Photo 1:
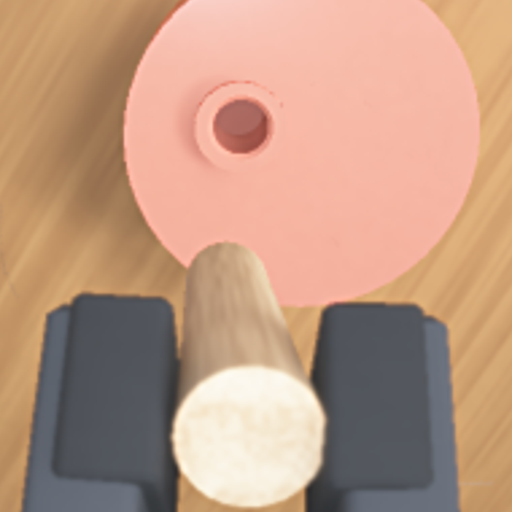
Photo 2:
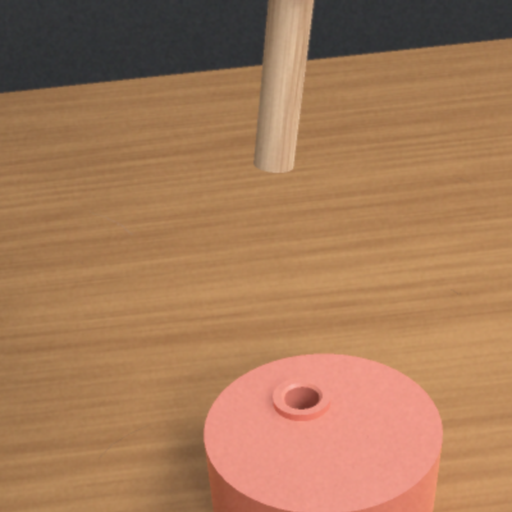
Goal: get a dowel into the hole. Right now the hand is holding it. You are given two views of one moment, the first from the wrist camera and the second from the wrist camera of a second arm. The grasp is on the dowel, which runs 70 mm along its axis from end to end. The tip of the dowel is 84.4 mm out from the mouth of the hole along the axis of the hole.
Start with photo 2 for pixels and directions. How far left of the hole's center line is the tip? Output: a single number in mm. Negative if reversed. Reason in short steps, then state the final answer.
Tip at (273, 165), hole at (301, 395)
Gap along the axis ≈ 84.4 mm
Pushed straight in, it lands at (282, 395)
Its miss has a component of 18.8 px left
Scale that way ≈ 2.85 px/mm
Offset = 18.8 / 2.85 = 6.6 mm
Answer: 6.6

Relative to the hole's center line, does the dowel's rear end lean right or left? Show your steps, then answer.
Tip at (273, 165)
30 mm back along its center line: (285, 50)
If it were straight, that would be at (268, 54)
The difference has a component of 16.9 px right
At about 3.85 px/mm, that's 16.9 / 3.85 = 4.4 mm
Its rear end leans asin(4.4 / 30) = 8° that way, so its tip points left
Answer: right

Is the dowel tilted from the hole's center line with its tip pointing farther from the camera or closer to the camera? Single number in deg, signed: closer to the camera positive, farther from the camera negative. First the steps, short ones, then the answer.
Tip at (273, 165)
30 mm back along its center line: (285, 50)
If it were straight, that would be at (268, 54)
The difference has a component of 4.6 px farther from the camera
At about 1.45 px/mm, that's 4.6 / 1.45 = 3.2 mm
Its rear end leans asin(3.2 / 30) = 6° that way, so its tip points closer to the camera
Answer: 6
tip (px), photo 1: (226, 280)
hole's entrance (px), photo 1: (240, 127)
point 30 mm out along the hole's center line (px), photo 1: (245, 159)
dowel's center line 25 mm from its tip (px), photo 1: (231, 316)
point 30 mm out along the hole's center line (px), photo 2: (300, 324)
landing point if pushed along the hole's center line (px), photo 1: (219, 148)
